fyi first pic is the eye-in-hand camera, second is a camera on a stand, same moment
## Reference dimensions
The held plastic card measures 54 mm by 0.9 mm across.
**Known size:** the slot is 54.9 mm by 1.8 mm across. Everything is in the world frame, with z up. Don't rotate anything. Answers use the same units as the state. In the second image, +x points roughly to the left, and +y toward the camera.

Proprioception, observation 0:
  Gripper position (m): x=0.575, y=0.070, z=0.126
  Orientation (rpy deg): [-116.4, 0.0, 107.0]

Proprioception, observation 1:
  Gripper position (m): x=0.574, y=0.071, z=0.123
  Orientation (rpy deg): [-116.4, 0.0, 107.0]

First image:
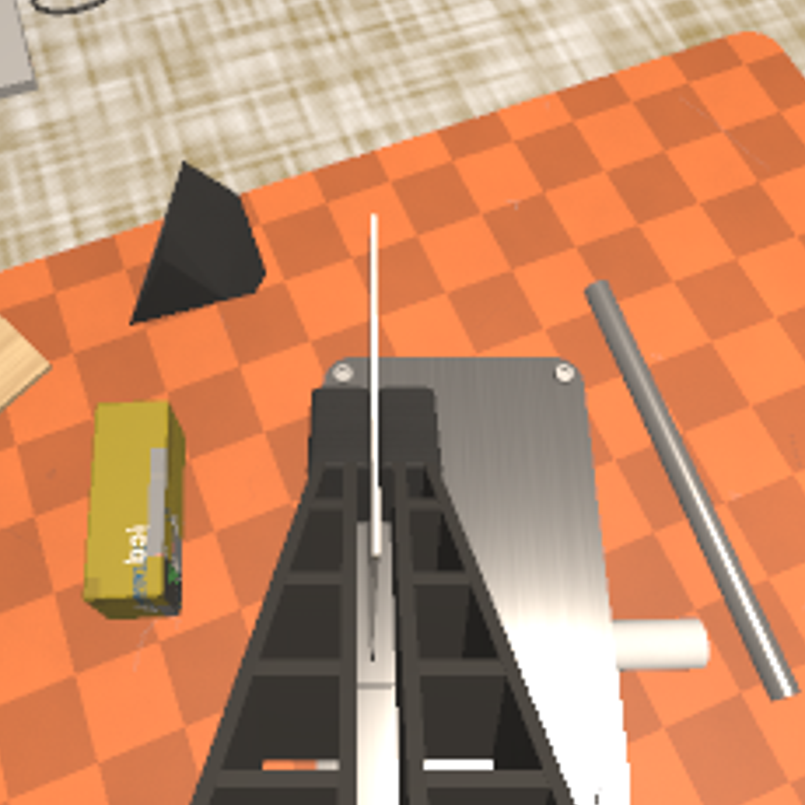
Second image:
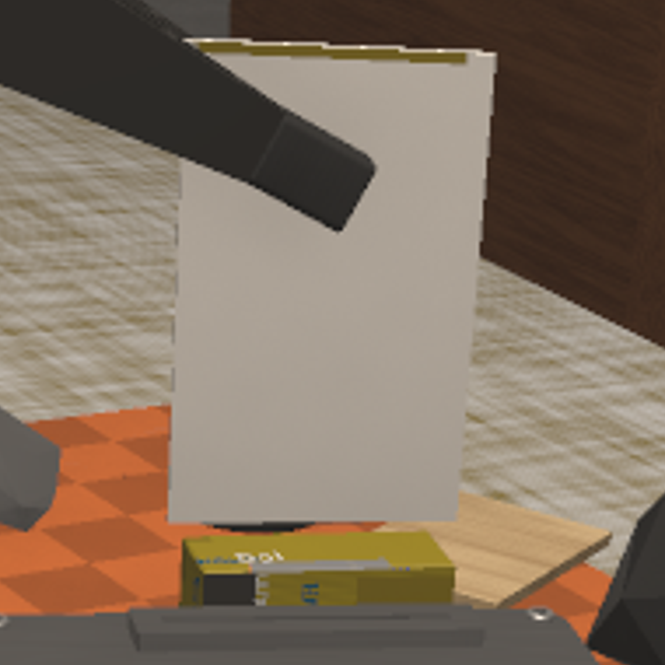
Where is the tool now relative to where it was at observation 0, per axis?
x=-0.001, y=0.001, z=-0.003
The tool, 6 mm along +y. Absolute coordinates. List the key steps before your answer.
Now at x=0.574, y=0.071, z=0.123
Move by x=0.000, y=0.006, z=0.000
x: 0.574 + 0.000 = 0.574
y: 0.071 + 0.006 = 0.077
z: 0.123 + 0.000 = 0.123
=> x=0.574, y=0.077, z=0.123
